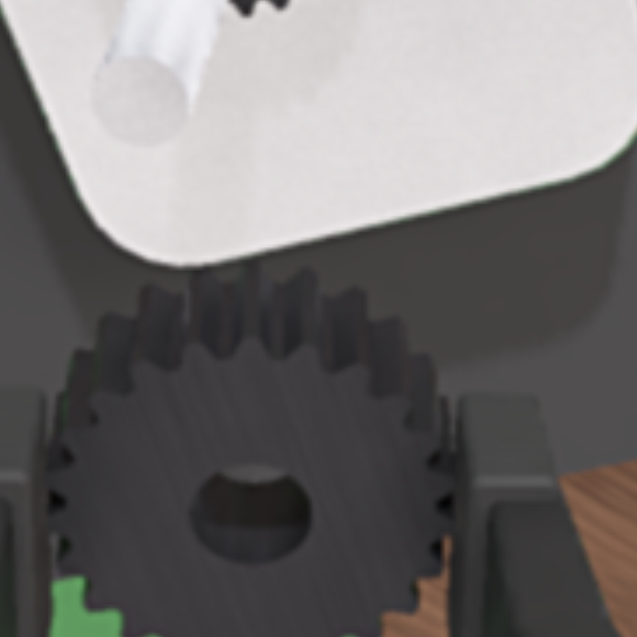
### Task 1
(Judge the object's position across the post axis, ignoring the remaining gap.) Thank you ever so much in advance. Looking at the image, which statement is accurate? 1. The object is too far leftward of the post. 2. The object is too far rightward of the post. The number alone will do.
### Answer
2
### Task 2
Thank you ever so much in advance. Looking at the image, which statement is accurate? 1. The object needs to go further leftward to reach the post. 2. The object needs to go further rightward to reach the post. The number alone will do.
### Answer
1
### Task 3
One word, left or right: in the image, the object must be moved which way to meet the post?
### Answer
left
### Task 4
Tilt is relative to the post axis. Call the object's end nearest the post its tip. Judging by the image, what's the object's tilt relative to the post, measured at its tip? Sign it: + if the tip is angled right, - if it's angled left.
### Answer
-6°
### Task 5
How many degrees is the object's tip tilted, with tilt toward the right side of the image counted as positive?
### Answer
-6°
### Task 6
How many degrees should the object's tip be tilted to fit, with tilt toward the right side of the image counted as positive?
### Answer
6°
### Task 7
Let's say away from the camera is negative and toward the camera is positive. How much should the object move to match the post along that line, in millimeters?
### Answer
+3.9 mm
